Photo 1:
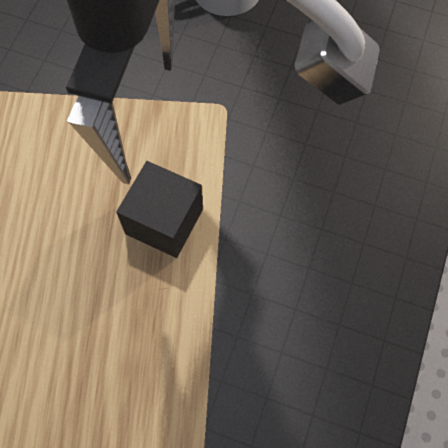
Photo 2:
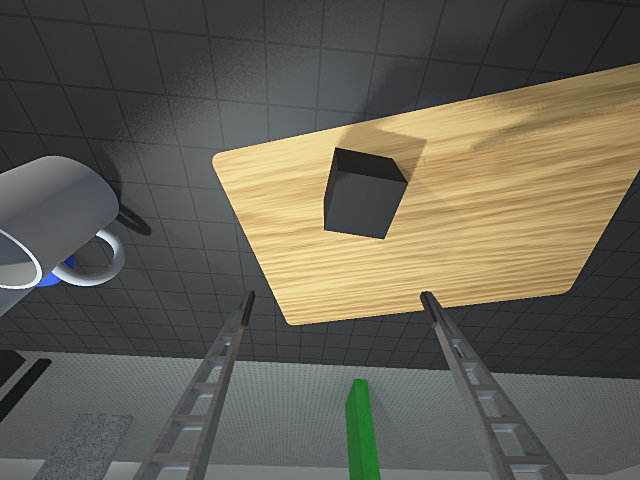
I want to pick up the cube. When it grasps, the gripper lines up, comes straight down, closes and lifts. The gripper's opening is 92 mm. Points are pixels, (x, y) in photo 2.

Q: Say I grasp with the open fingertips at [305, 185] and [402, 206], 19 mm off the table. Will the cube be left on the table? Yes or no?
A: No
